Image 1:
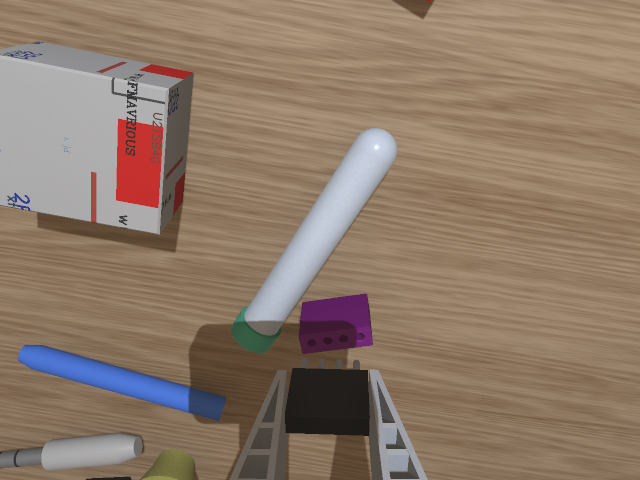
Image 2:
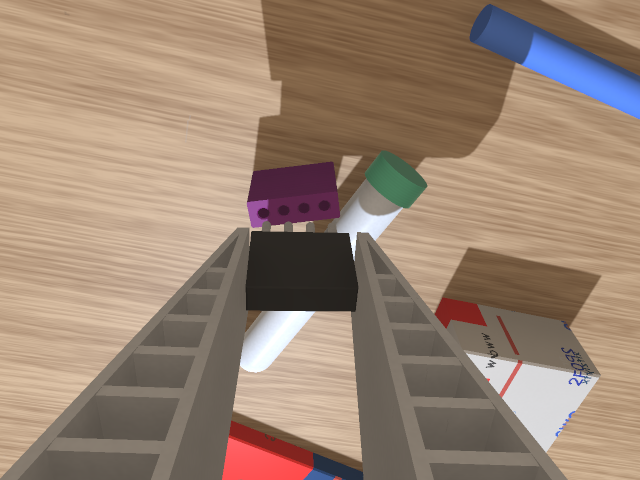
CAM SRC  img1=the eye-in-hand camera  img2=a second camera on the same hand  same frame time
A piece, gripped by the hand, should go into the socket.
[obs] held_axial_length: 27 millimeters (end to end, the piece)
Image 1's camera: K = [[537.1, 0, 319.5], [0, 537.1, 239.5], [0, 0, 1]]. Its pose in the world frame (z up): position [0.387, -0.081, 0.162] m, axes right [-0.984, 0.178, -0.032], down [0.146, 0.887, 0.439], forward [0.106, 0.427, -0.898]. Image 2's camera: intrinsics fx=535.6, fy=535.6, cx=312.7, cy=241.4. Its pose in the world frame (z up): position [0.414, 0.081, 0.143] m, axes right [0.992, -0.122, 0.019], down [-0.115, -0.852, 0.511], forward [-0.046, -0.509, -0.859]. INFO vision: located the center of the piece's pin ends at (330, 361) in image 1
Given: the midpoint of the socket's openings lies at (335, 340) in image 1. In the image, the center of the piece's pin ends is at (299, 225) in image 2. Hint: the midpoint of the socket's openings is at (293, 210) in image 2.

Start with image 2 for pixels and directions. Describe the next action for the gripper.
Tilt the piece's tail end 3.0° to the near side, pivoting on its tip. Turn it 9.7° counterclockwise, as seen from its tail end. Move the piece 0.14 cm left and 0.08 cm to the far side. Then push it straight in.
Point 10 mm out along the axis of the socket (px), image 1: (335, 360)
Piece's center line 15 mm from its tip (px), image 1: (328, 394)
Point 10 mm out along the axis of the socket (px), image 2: (293, 229)
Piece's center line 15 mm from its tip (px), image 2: (300, 263)
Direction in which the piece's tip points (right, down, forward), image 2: [-0.04, -0.55, 0.83]
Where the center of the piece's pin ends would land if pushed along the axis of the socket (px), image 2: (299, 207)
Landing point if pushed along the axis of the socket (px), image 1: (331, 342)
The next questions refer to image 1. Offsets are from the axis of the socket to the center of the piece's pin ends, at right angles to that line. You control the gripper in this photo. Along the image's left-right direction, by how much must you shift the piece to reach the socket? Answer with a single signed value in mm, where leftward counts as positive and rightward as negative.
-1.4 mm
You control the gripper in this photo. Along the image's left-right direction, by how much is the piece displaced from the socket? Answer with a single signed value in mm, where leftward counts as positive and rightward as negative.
+1.4 mm
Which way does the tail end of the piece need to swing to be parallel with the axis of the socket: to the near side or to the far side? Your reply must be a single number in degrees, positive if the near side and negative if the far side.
-2.9
